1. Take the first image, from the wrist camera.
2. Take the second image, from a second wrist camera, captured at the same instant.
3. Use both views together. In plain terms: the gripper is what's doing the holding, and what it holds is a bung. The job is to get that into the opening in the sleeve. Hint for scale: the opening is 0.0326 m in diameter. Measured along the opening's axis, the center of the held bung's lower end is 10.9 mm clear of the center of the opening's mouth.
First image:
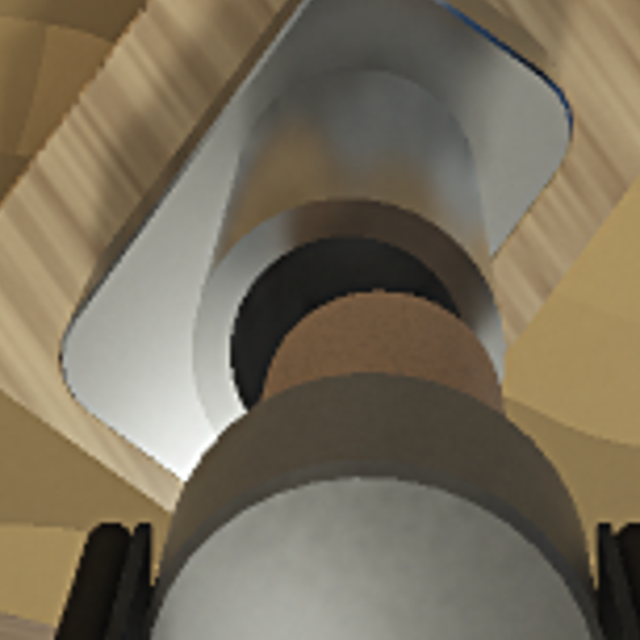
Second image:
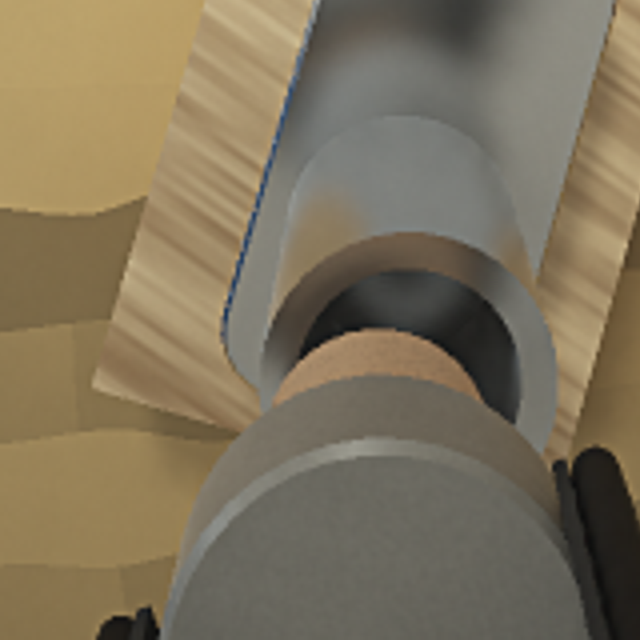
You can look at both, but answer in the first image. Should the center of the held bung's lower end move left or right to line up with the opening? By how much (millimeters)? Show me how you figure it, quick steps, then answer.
Leading end at (383, 406), opening at (348, 353)
Gap along the axis ≈ 10.9 mm
Pushed straight in, it lands at (383, 351)
Its miss has a component of 35.4 px right
Scale that way ≈ 7.3 px/mm
Offset = 35.4 / 7.3 = 4.8 mm
=> left, 4.8 mm
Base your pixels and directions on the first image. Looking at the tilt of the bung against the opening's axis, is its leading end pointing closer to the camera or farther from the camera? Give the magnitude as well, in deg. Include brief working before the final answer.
If it were straight, the bung would be seen about 35° from end-on
It's seen about 37° from end-on
Its tail end leans 37 - 35 = 2° farther from the camera, so its leading end points closer to the camera
=> closer, 2°
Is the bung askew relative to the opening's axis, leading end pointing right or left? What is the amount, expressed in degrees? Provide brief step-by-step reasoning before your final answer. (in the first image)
Leading end at (383, 406)
30 mm back along its center line: (374, 624)
If it were straight, that would be at (382, 611)
The difference has a component of 7.5 px left
At about 9.92 px/mm, that's 7.5 / 9.92 = 0.8 mm
Its tail end leans asin(0.8 / 30) = 2° that way, so its leading end points right
=> right, 2°
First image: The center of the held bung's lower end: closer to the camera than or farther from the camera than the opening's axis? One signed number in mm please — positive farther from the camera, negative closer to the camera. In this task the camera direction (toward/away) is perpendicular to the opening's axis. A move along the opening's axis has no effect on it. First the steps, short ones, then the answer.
The first image: leading end at (383, 406), opening at (348, 353)
The second image: leading end at (377, 448), opening at (408, 383)
Let g be the gap along the axis, d the offset away from the first image's camera, and s the offset to the right in the first image
s ≈ 4.8 mm
In the first image it looks 5.5 mm out along the axis: 0.55 g + 0.84 d - 0.02 s = 5.5
In the second image it looks 7.1 mm out along the axis: 0.52 g - 0.82 d + 0.22 s = 7.1
Solving: g = 10.9 mm, d = -0.5 mm
=> -0.5
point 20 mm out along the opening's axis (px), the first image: (342, 460)
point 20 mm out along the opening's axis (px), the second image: (413, 482)
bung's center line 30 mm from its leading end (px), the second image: (380, 625)
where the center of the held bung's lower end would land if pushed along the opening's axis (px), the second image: (377, 397)
